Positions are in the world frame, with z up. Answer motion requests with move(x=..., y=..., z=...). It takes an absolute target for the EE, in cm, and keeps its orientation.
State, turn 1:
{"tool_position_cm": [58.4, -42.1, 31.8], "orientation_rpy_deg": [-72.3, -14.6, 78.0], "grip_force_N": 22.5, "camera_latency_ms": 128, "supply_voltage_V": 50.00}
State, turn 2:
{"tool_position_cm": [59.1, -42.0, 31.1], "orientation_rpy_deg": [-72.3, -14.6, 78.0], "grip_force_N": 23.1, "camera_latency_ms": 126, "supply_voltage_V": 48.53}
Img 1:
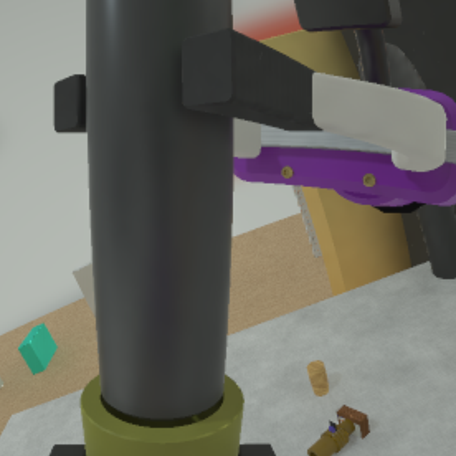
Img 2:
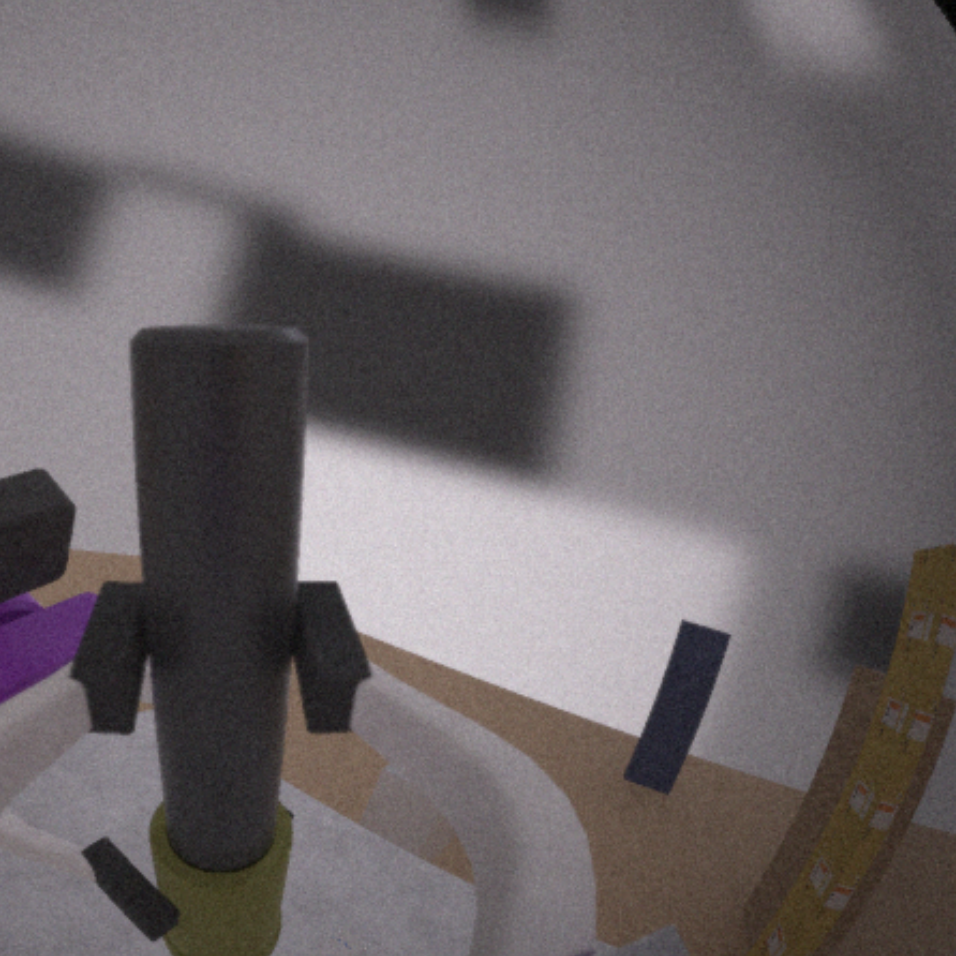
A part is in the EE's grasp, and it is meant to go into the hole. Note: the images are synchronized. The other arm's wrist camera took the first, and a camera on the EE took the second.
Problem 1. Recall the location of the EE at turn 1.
[58.4, -42.1, 31.8]

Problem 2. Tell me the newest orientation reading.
[-72.3, -14.6, 78.0]
